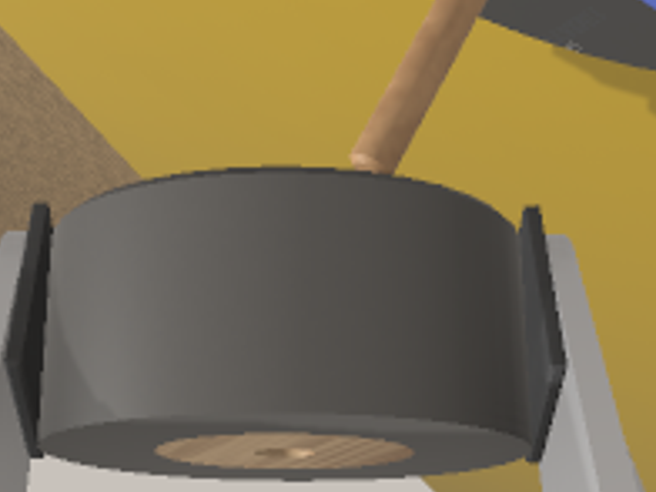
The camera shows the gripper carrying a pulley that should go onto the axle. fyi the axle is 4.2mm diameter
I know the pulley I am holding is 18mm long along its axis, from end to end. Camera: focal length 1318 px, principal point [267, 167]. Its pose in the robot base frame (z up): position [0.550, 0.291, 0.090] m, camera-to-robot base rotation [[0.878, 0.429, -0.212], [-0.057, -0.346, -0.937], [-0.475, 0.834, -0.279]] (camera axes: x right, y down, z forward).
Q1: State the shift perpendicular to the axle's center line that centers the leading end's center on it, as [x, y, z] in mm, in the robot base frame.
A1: [3.4, -0.4, 0.0]

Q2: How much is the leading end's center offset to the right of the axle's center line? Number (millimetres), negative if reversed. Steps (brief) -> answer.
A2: Leading end at [285, 241], axle at [367, 171]
Gap along the axis ≈ 9.2 mm
Pushed straight on, it lands at [333, 153]
Its miss has a component of 38.4 px to the left
Scale that way ≈ 11.24 px/mm
Offset = 38.4 / 11.24 = 3.4 mm
So: -3.4

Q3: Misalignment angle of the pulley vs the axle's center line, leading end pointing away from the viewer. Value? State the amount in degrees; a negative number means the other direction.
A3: 5

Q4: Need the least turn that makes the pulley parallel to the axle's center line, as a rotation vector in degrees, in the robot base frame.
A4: [0, -28, 0]

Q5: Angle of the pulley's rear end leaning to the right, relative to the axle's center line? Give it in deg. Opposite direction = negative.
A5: 28

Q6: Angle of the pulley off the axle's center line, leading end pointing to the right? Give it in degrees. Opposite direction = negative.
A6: -28

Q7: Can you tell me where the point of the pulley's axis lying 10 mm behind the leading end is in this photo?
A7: [284, 354]

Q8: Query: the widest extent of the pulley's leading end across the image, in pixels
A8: 466 px

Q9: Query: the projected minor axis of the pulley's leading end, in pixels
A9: 135 px

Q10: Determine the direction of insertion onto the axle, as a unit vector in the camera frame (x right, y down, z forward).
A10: [0.48, -0.83, 0.28]

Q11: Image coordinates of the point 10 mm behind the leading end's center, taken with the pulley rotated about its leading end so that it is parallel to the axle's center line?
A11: [230, 341]
